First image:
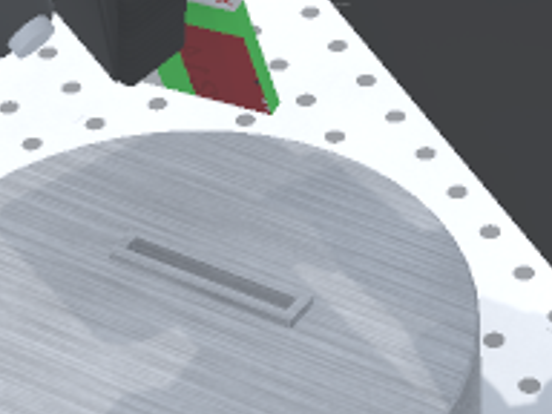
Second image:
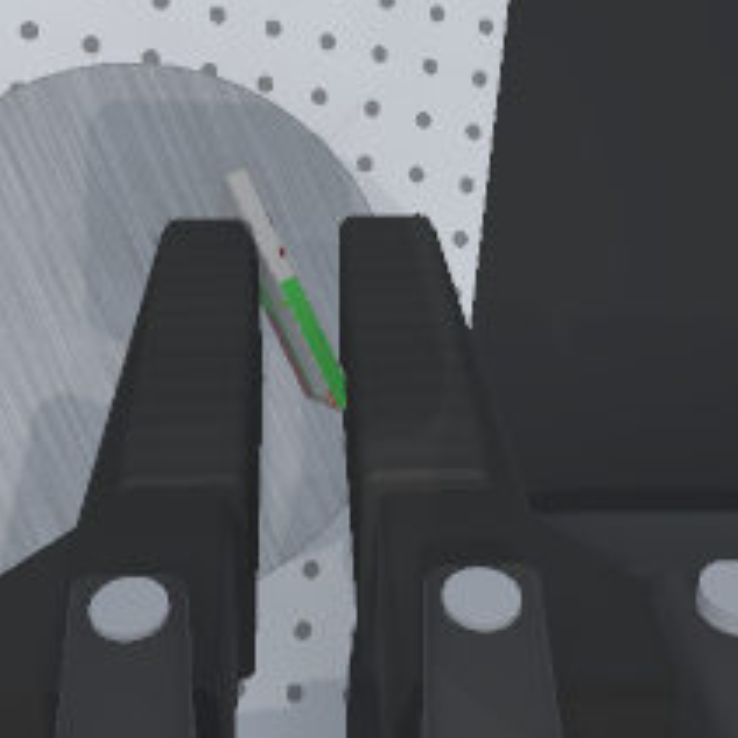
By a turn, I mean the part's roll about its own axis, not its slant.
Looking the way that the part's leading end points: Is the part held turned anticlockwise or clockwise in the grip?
Anticlockwise
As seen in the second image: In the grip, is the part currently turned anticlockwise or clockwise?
Anticlockwise
